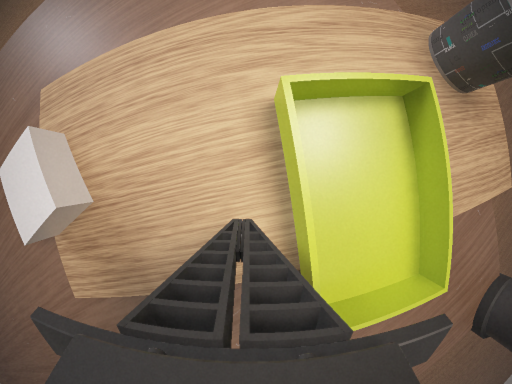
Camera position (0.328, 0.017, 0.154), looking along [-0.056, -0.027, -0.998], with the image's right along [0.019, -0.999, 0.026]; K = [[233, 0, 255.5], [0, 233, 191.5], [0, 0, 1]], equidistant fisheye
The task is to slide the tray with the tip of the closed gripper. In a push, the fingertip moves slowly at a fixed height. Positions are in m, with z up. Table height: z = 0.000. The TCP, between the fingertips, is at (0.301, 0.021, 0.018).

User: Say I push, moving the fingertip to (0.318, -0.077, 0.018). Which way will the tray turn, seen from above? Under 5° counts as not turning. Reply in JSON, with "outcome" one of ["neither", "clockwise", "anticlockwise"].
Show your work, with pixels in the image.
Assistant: The push goes from (242, 223) to (389, 198).
In the image, it goes mostly right.
The center of mass is at (373, 200). Projected to the push's height, it's at (377, 201).
The push's line passes through the center of mass.
Pushing right, through the center of mass, slides it with almost no turn.
Answer: {"outcome": "neither"}
